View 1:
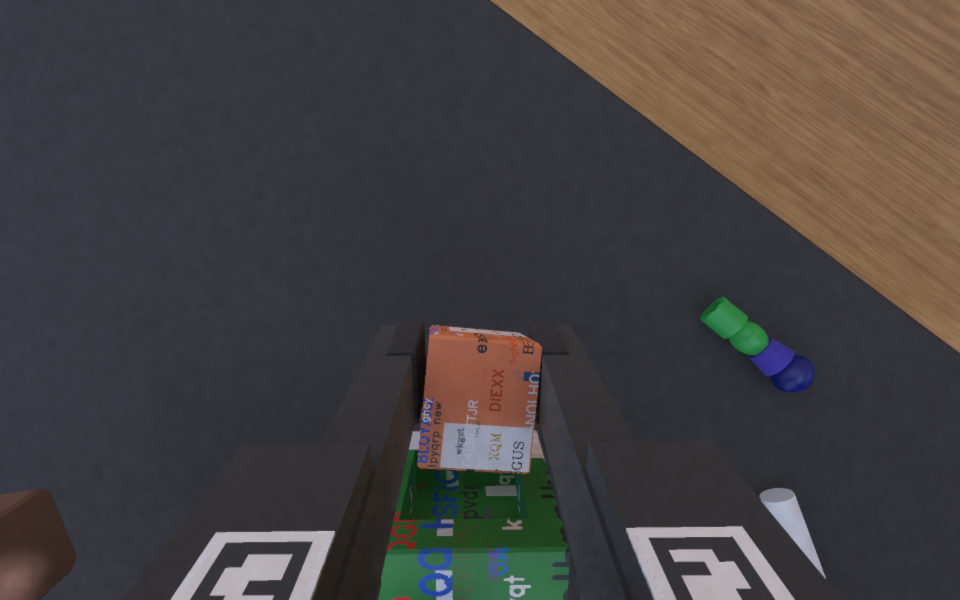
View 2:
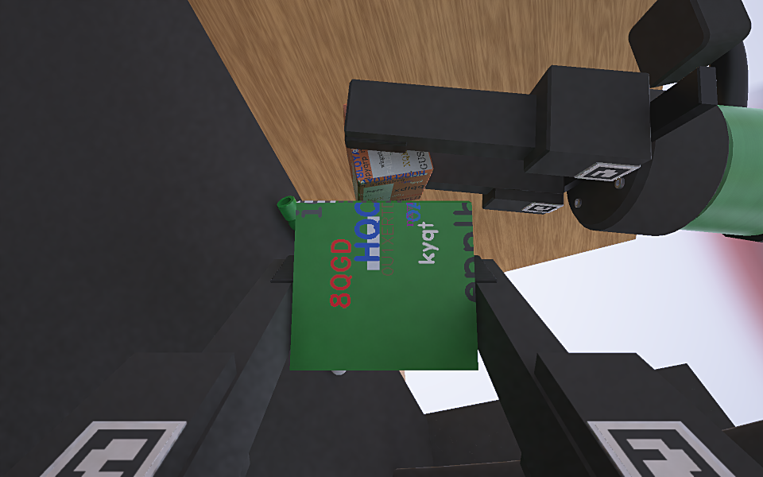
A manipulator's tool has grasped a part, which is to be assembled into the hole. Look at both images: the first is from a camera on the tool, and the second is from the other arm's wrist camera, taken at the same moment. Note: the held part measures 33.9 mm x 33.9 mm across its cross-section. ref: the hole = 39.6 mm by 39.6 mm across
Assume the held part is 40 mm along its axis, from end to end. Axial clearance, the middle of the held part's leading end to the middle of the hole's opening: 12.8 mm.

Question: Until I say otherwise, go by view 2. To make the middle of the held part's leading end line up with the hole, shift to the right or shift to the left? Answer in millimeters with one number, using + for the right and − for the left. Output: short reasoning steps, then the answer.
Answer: Leading end at [392, 192], hole at [386, 217]
Gap along the axis ≈ 12.8 mm
Pushed straight in, it lands at [392, 218]
Its miss has a component of 6.6 px to the right
Scale that way ≈ 2.12 px/mm
Offset = 6.6 / 2.12 = 3.1 mm
Answer: -3.1

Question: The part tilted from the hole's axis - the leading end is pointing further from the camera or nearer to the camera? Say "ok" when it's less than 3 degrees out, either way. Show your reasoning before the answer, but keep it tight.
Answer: Leading end at [392, 192]
20 mm back along its center line: [384, 154]
If it were straight, that would be at [392, 152]
The difference has a component of 1.6 px further from the camera
At about 0.79 px/mm, that's 1.6 / 0.79 = 2.0 mm
Its rear end leans asin(2.0 / 20) = 6° that way, so its leading end points nearer to the camera
Answer: nearer

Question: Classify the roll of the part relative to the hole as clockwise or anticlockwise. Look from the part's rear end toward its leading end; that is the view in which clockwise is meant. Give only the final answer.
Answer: anticlockwise

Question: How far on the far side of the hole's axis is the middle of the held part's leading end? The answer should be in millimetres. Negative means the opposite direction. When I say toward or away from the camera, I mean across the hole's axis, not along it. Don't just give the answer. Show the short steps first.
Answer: View 2: leading end at [392, 192], hole at [386, 217]
View 1: leading end at [469, 451], hole at [464, 480]
Let g be the gap along the axis, d the offset away from view 2's camera, and s the offset to the right in view 2
s ≈ 3.1 mm
In view 2 it looks 12.1 mm out along the axis: 0.98 g - 0.21 d = 12.1
In view 1 it looks 1.7 mm across the axis (right is positive): 1.0 d - 0.05 s = 1.7
Solving: g = 12.7 mm, d = 1.9 mm
Answer: 1.9
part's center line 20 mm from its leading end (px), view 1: [474, 392]
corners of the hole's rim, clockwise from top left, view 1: [415, 450], [516, 448], [527, 518], [398, 520]
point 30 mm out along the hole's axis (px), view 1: [463, 400]
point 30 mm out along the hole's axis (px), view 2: [386, 156]
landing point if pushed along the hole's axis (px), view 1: [469, 485]

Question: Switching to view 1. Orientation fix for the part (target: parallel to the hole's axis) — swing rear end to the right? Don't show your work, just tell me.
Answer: no

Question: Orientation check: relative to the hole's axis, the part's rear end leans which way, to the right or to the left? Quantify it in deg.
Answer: 6 degrees right
